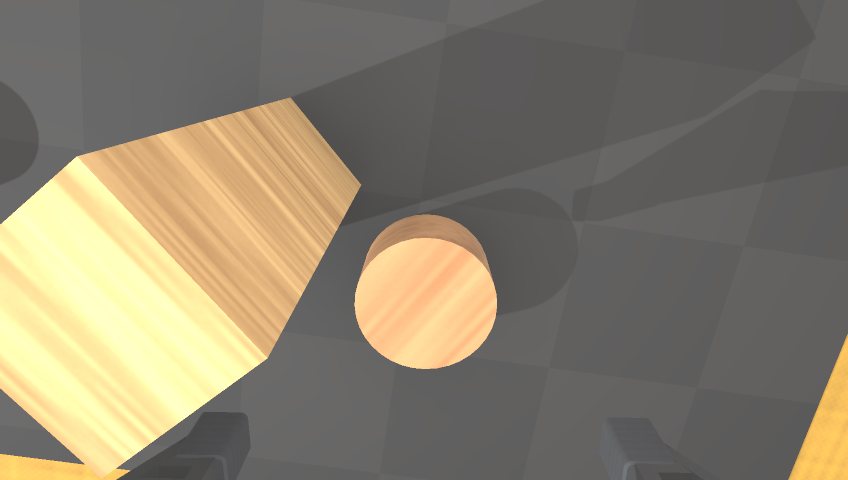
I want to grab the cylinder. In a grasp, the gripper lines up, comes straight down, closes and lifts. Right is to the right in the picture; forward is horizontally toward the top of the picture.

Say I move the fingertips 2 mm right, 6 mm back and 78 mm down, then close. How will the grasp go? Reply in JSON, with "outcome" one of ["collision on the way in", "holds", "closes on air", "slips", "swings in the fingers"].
{"outcome": "holds"}

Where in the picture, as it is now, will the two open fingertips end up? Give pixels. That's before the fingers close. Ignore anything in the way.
(325, 304) and (539, 307)

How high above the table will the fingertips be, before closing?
4 mm
